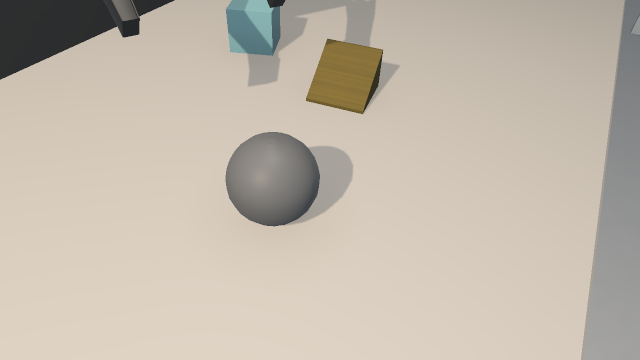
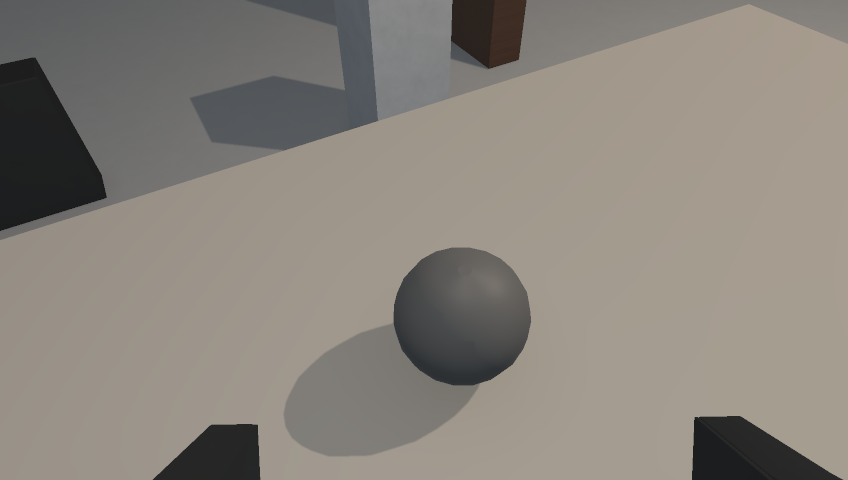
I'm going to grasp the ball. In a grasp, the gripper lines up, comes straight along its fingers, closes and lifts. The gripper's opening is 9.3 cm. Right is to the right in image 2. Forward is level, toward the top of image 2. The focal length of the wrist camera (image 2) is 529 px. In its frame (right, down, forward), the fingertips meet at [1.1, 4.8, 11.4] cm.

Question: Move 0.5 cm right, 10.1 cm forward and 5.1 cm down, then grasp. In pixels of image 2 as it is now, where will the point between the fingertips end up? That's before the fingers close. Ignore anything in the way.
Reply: [465, 268]

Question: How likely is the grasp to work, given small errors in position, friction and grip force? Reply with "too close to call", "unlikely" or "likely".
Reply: too close to call

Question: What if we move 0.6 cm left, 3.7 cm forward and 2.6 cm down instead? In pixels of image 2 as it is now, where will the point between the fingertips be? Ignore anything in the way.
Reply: [442, 374]

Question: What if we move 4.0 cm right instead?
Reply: [660, 464]

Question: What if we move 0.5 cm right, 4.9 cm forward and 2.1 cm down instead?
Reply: [478, 330]
